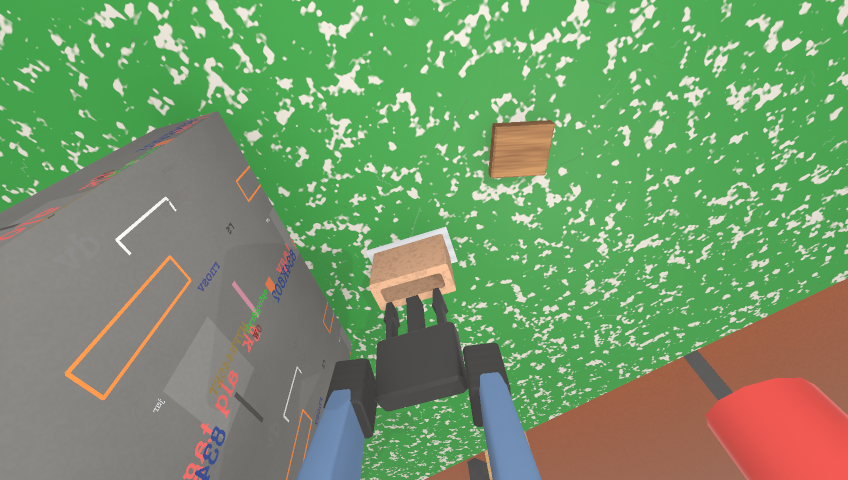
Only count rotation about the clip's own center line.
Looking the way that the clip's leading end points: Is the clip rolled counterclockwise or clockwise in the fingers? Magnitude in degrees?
Counterclockwise, 11.3°
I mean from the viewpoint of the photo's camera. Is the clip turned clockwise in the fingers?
No
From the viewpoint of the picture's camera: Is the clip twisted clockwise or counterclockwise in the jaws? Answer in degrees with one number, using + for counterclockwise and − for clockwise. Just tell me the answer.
11.3
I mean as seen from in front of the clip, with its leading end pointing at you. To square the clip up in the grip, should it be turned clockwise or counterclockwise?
Counterclockwise
